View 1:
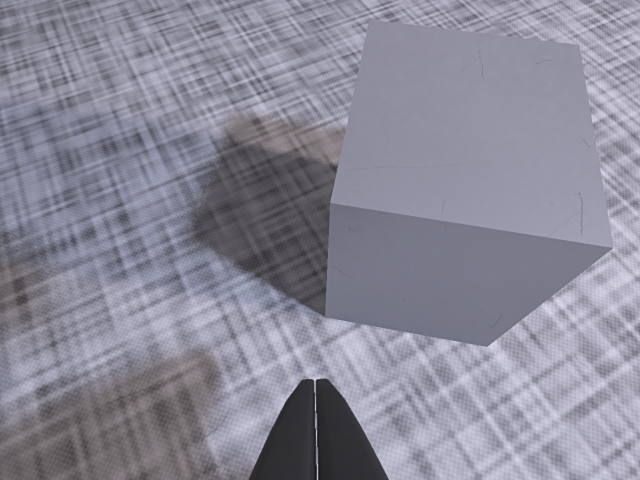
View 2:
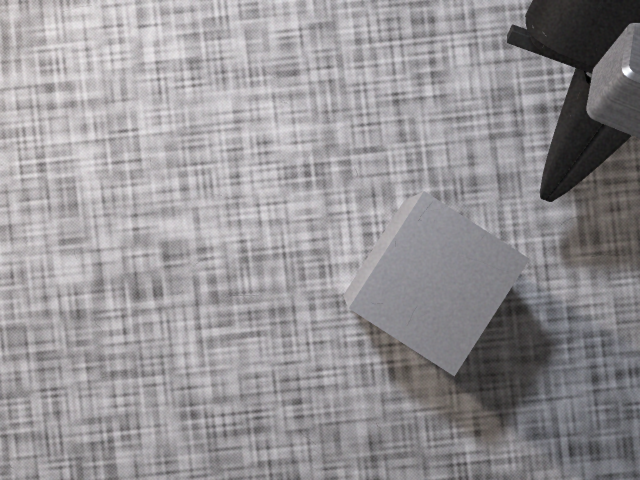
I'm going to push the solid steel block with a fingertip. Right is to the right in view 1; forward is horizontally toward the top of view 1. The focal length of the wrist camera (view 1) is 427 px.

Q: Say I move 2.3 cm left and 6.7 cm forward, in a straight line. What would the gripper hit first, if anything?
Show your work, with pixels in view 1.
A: Path of the gripper's tip: (315, 387) to (240, 157)
Height above the table: 4.9 cm to 4.9 cm
Nothing is in the way.
Answer: Nothing
